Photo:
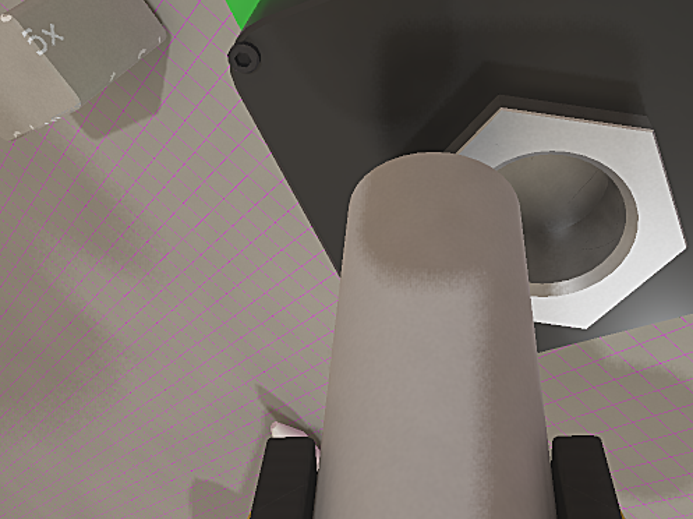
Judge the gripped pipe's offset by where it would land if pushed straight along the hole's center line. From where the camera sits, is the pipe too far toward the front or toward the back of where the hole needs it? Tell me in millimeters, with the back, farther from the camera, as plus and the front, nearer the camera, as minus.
-16 mm

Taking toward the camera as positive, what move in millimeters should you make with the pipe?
-16 mm

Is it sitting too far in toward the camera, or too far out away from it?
Too far in toward the camera

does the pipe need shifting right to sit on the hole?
yes

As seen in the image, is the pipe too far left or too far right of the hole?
Too far left

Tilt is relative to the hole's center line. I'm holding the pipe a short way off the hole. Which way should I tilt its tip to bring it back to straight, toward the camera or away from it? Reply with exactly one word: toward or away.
away
